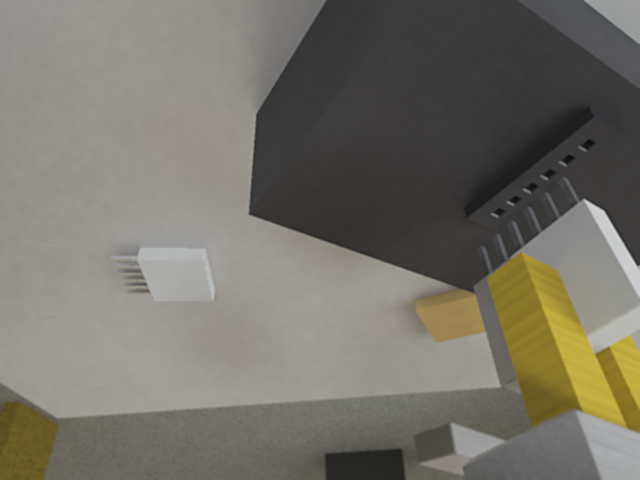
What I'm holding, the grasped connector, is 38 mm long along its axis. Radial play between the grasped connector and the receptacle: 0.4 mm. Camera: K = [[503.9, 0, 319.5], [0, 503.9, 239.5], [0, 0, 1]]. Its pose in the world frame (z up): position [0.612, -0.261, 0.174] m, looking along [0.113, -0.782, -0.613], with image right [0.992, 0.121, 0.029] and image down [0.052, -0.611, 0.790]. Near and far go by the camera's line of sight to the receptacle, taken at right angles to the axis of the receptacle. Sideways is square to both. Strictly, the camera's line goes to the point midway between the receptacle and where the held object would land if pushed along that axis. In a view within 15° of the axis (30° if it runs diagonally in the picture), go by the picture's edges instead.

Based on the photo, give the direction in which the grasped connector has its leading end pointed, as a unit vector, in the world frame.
[0.05, -0.13, -0.99]

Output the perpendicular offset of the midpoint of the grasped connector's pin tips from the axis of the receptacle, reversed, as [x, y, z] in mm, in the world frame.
[3.4, 7.0, 0.0]

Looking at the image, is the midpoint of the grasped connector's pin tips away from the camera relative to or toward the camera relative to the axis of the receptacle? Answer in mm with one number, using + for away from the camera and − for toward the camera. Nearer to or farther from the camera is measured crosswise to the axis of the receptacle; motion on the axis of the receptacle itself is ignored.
+3.5

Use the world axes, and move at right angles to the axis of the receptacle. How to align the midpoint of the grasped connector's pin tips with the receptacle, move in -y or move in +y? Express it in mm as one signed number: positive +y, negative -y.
+7.0

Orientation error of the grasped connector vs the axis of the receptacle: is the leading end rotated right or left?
Left

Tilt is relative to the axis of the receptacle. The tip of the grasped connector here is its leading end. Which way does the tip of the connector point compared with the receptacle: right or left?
Left

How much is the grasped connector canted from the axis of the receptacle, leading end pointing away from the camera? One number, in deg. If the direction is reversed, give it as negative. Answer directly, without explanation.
+7.7

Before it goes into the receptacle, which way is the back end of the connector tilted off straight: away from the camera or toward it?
The back end is tilted 7.7° toward the camera.

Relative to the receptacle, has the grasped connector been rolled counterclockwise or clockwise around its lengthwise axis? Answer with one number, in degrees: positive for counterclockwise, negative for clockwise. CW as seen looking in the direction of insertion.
+0.2

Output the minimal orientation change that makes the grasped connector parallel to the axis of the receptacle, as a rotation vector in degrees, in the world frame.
[7, 3, 0]
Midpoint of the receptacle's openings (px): (540, 181)
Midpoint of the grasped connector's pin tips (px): (519, 216)
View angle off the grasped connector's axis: 45.9 degrees
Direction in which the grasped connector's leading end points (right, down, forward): [0.01, -0.70, 0.71]
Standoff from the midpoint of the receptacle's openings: 5.0 mm
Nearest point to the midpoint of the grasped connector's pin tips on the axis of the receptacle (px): (546, 197)
